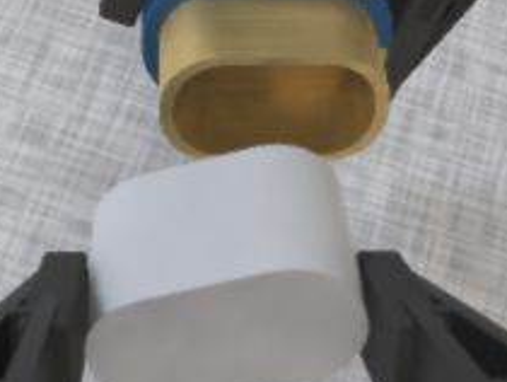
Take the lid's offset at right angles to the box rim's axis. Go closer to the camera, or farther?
Closer.
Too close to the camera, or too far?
Too far.
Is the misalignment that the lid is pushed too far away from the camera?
Yes
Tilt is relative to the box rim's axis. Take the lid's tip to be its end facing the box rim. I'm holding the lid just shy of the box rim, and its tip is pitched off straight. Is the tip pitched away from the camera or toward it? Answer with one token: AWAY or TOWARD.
AWAY
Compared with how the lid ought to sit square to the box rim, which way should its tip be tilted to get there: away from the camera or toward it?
Toward it
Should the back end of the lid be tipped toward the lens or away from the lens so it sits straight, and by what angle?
Away from the lens, 2°
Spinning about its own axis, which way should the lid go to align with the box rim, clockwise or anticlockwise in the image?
It should go clockwise.
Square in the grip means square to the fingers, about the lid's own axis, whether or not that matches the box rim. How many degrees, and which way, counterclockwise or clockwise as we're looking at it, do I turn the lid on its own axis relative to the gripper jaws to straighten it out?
17 degrees clockwise
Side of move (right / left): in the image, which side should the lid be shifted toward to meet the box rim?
Right
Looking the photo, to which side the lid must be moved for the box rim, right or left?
Right
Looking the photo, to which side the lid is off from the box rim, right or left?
Left
